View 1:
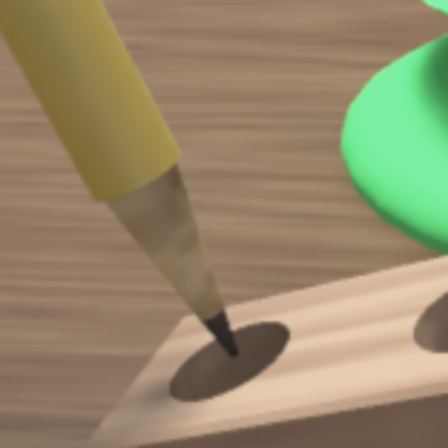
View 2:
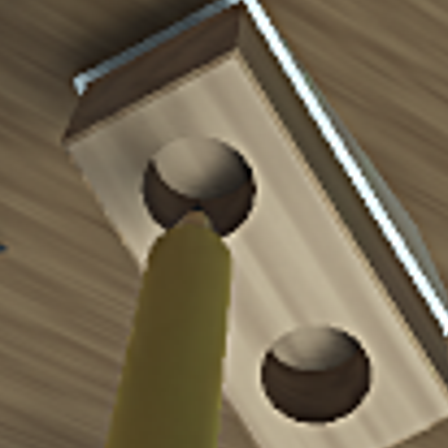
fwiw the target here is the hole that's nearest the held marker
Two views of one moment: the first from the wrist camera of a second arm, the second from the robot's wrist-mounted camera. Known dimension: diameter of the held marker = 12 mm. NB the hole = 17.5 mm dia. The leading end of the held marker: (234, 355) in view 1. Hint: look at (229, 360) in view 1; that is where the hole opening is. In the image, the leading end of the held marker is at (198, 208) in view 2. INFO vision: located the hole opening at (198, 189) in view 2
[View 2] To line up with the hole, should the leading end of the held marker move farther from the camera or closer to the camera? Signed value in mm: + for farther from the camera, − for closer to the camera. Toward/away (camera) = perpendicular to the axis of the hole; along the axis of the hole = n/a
-3
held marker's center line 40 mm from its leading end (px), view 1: (84, 79)
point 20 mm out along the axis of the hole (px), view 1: (157, 230)
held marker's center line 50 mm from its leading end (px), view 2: (180, 322)
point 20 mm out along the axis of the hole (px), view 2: (192, 229)
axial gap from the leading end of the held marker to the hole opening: 1 mm
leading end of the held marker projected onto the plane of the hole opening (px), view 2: (198, 205)
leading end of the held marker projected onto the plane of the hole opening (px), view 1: (239, 363)

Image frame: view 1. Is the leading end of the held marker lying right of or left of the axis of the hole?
right

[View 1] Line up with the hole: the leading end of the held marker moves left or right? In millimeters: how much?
left, 1 mm
